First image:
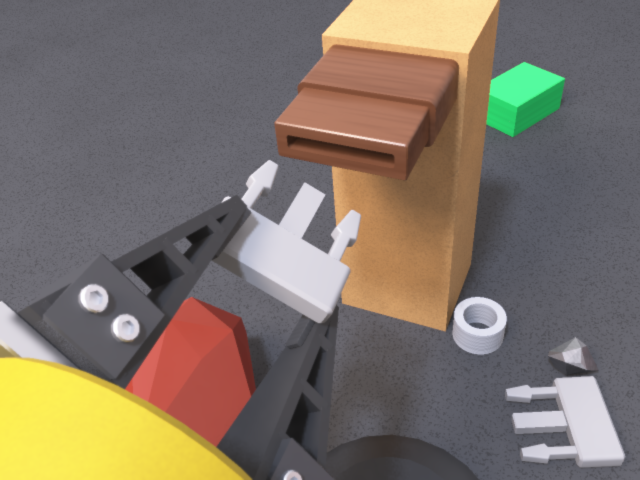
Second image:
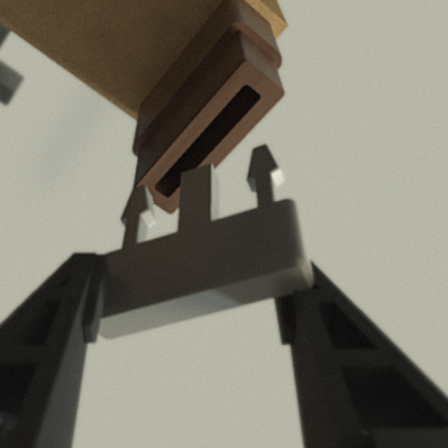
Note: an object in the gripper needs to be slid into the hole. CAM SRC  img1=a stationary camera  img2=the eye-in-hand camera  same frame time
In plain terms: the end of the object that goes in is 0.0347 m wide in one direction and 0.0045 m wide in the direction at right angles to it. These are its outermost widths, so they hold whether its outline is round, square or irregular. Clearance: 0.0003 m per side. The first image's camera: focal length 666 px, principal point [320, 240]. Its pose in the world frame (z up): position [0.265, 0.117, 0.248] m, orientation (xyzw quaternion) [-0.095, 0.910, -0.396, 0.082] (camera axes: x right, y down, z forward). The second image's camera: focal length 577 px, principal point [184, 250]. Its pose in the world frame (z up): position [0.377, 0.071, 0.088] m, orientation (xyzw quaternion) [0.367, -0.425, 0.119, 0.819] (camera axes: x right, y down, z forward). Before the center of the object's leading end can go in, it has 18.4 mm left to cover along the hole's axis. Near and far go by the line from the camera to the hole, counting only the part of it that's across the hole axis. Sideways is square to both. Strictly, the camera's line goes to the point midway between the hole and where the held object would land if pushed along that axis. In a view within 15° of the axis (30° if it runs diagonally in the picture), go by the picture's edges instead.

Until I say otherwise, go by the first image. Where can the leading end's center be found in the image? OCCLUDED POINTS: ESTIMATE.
[312, 192]
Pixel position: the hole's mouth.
[339, 151]
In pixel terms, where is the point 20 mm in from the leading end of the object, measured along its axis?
[287, 235]
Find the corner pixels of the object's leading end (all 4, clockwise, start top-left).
[268, 159], [361, 215], [355, 224], [263, 169]
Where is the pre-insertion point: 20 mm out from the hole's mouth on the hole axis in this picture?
[312, 190]
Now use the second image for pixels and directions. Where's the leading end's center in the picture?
[200, 174]
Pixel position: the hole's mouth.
[204, 144]
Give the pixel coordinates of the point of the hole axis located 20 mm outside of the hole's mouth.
[205, 187]
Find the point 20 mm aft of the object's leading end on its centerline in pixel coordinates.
[198, 234]
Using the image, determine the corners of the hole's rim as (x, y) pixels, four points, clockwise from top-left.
[245, 82], [262, 96], [168, 198], [152, 188]
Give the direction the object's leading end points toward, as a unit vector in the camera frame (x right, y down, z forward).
[0.04, -0.66, 0.75]
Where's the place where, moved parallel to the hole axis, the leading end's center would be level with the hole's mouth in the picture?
[199, 136]
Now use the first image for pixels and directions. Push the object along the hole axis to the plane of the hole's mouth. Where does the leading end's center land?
[336, 157]
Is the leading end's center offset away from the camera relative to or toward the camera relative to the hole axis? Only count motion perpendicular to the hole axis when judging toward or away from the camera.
away
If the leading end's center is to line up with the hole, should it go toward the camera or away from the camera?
toward
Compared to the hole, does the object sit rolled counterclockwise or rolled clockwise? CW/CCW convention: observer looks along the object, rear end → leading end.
clockwise
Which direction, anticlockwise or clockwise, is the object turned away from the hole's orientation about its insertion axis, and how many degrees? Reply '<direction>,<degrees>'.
clockwise,29
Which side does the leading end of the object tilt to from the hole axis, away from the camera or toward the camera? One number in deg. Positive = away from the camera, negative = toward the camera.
4
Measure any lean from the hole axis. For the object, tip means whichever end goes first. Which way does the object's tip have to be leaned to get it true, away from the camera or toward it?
Toward
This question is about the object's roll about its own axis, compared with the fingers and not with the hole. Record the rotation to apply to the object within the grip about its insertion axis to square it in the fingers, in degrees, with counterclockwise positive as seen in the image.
-23°
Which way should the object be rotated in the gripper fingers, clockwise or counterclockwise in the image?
Clockwise
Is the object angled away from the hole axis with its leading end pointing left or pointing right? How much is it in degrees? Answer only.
3 deg left
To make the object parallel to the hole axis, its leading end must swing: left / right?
right
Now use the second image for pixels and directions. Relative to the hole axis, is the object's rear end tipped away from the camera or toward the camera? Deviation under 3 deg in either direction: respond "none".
away
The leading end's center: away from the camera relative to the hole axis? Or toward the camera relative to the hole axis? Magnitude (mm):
2.2 mm toward
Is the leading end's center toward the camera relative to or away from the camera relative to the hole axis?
toward
